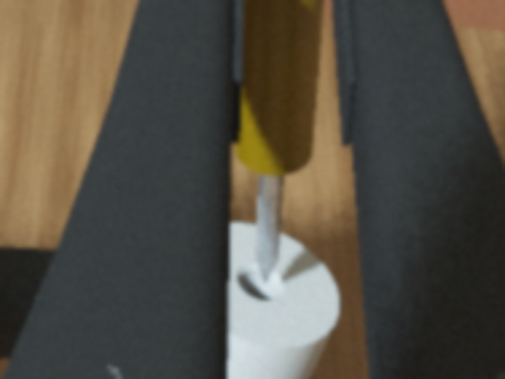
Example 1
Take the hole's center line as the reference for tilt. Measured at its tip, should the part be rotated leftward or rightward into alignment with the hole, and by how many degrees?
Leftward, 12.8°
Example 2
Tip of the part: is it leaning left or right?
Right.
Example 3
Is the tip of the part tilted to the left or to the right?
The tip is tilted to the right.
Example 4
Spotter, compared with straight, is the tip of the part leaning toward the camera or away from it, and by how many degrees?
Away from the camera, 9.5°
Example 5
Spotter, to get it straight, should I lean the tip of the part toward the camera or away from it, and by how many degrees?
Toward the camera, 9.5°
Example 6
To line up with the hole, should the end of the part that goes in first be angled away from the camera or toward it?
toward
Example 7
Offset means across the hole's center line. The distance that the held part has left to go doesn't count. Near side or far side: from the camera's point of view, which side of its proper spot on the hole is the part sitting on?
Near side
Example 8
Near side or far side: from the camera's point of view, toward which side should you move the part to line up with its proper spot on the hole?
Far side
